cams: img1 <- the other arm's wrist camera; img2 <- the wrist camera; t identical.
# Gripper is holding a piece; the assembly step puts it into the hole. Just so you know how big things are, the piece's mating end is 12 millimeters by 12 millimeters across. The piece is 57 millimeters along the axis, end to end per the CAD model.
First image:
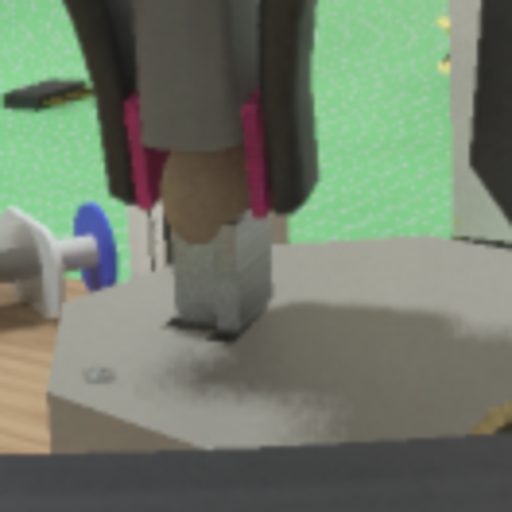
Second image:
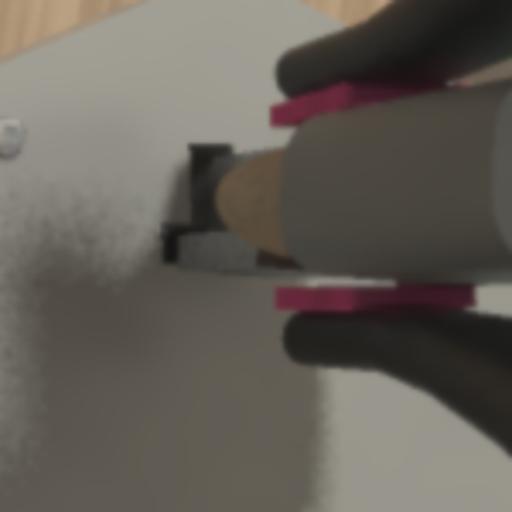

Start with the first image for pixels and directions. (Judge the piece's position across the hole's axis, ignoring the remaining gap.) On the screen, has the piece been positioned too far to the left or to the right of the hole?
It has been positioned too far to the right.
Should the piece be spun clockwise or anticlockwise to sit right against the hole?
anticlockwise
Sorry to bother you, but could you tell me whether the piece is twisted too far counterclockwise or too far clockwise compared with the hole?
Clockwise
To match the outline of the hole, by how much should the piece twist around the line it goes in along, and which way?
Anticlockwise, 5°.
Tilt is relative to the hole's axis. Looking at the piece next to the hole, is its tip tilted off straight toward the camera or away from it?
Its tip is tilted off away from the camera.
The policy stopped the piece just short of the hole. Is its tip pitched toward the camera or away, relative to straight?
Its tip is pitched away from the camera.
